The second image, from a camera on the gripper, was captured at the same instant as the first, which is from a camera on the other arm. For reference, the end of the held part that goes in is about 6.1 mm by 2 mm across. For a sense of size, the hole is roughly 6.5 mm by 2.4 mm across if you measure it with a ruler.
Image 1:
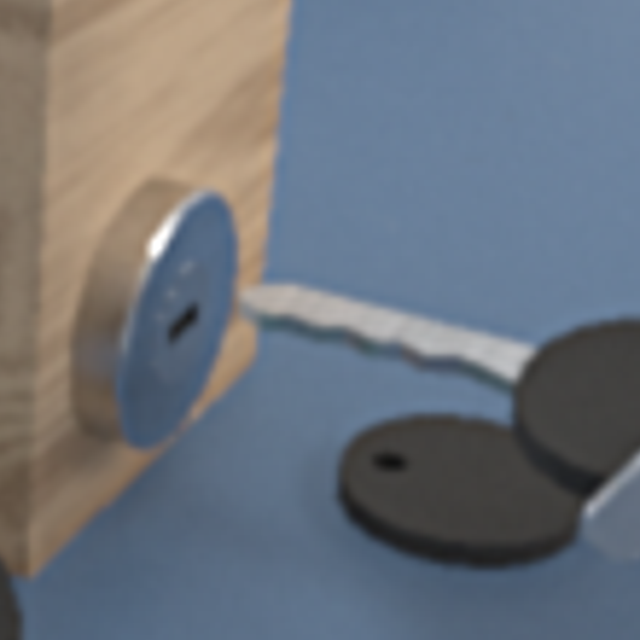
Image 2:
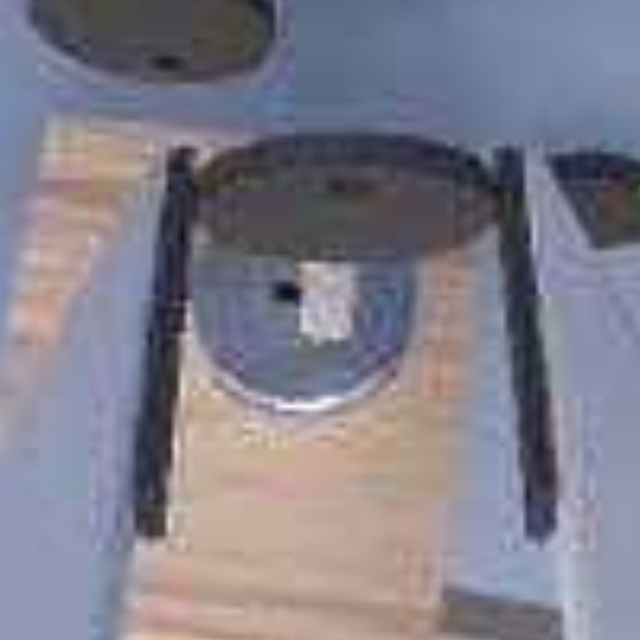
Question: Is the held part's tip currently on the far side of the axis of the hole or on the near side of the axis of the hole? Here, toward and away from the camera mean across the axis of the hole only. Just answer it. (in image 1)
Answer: near side

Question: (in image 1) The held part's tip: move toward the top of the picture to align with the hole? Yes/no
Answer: no

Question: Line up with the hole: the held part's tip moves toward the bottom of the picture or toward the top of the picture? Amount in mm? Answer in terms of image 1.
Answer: down, 3 mm

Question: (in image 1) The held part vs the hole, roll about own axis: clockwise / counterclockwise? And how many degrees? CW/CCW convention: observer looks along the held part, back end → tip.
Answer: Hard to tell from this view: probably between 10° clockwise and 18° counterclockwise. I'd look again from closer, or from another side.

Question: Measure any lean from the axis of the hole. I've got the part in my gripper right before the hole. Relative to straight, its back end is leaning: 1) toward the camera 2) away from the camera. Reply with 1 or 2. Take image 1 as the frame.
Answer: 1

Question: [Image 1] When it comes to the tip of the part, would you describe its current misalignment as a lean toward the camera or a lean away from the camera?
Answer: Away
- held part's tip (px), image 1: (242, 301)
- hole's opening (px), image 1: (182, 322)
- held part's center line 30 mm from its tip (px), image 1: (549, 382)
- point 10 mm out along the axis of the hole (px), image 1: (278, 350)
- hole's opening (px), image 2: (301, 294)
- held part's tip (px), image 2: (330, 329)
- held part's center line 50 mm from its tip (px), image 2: (350, 163)
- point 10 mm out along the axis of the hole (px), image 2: (299, 263)
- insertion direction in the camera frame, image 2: [0.00, 0.38, 0.92]
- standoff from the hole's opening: 8 mm
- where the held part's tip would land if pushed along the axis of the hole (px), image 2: (330, 351)
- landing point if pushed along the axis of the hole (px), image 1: (169, 280)

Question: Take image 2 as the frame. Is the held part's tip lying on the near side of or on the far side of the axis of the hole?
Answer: near side
